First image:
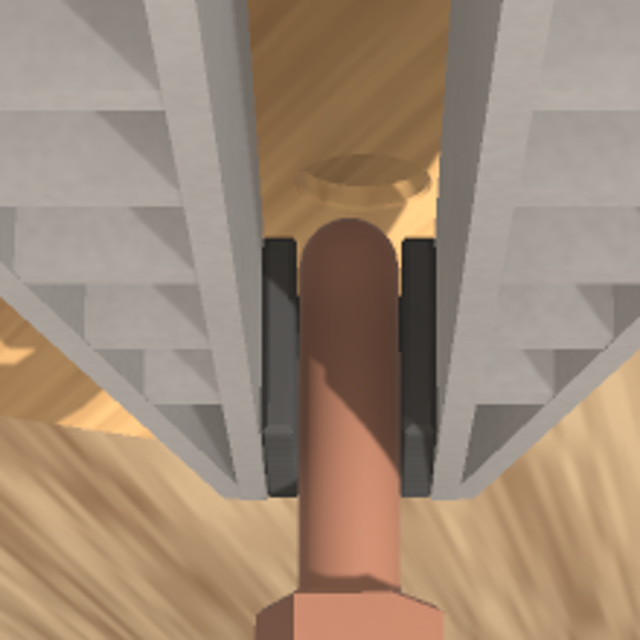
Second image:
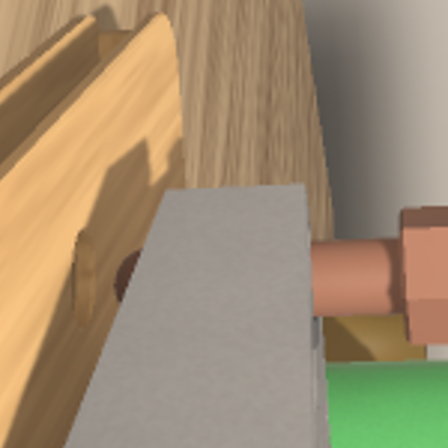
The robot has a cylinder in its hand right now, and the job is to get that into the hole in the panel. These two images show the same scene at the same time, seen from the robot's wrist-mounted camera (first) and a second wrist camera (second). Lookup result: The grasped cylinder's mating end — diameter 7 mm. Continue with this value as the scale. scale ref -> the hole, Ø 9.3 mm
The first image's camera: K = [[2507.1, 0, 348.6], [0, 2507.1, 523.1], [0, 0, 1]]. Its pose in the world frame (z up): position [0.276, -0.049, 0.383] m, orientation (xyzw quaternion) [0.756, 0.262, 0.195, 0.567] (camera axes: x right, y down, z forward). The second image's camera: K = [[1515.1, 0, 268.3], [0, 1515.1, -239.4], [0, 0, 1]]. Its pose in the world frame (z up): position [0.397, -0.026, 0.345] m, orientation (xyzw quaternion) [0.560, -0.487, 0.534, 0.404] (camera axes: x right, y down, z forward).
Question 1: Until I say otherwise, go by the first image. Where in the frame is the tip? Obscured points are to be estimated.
(349, 222)
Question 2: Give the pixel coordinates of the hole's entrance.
(363, 183)
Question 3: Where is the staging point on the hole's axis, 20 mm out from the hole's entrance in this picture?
(363, 449)
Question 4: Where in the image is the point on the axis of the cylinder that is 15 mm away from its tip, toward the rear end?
(349, 422)
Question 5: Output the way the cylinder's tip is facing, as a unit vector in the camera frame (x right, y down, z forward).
[0.00, -0.96, 0.28]
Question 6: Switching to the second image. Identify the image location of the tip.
(115, 285)
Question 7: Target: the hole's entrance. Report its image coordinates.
(83, 278)
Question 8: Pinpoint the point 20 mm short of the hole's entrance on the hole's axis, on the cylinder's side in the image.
(285, 271)
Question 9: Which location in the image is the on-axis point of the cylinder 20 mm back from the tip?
(317, 278)
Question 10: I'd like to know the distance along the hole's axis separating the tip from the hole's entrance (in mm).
3.1
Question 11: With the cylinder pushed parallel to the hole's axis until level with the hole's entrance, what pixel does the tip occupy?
(85, 286)
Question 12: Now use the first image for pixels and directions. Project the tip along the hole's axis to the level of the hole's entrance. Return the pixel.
(349, 183)
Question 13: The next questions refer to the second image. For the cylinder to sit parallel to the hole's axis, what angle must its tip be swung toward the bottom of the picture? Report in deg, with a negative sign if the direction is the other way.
-0.2
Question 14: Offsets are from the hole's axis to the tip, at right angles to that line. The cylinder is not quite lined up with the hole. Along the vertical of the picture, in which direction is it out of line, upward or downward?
Downward
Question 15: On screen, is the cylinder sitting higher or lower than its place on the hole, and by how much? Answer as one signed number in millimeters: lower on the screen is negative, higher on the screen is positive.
-0.8 mm
